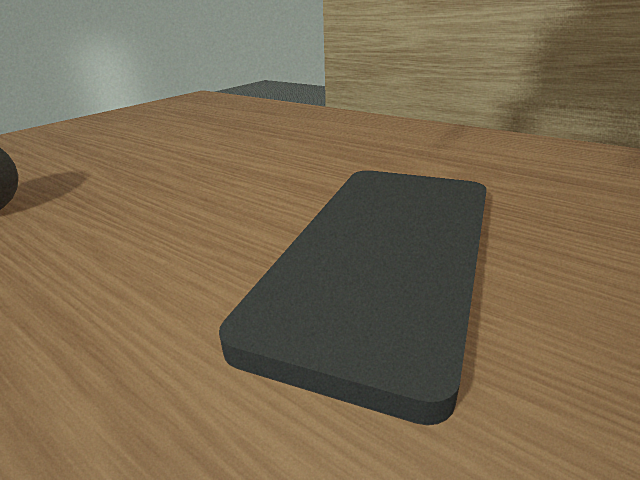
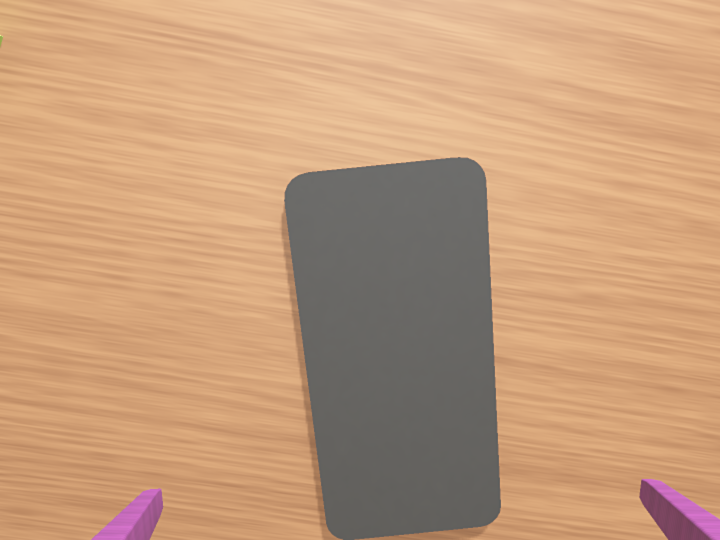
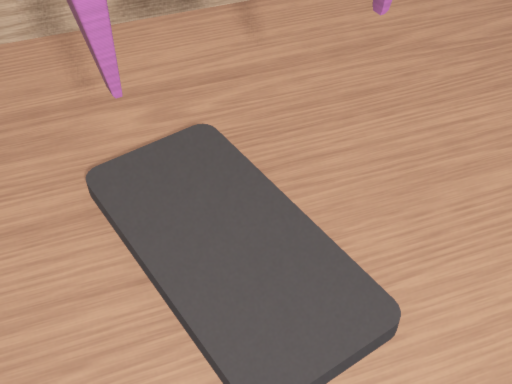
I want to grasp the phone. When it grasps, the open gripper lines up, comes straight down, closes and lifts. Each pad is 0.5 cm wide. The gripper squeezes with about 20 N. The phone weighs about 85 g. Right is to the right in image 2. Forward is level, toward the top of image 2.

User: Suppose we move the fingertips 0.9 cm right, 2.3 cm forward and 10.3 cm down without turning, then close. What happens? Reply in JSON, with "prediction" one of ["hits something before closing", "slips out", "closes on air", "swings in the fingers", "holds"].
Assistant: {"prediction": "holds"}

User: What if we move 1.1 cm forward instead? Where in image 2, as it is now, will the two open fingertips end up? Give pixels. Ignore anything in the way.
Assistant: (157, 445) and (647, 436)

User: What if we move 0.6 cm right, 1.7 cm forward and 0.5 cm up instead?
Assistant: (176, 433) and (695, 424)
